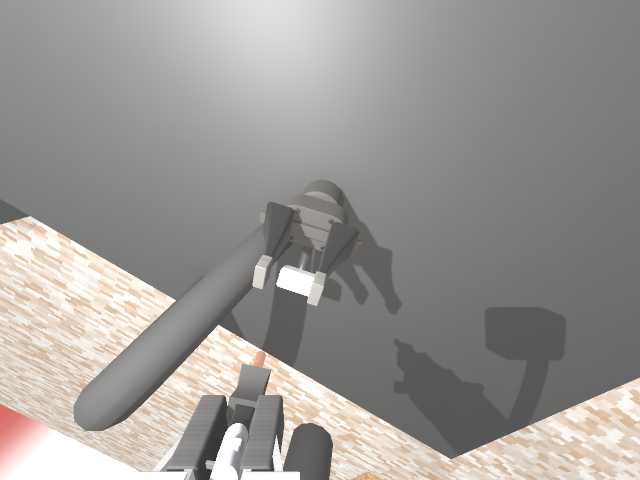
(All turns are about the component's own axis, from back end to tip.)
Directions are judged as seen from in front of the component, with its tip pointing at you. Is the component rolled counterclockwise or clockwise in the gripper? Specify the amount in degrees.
Counterclockwise, 15 degrees

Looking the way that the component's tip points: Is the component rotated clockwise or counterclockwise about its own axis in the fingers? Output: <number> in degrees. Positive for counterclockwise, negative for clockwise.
-15

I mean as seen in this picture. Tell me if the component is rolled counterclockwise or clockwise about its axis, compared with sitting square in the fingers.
Clockwise
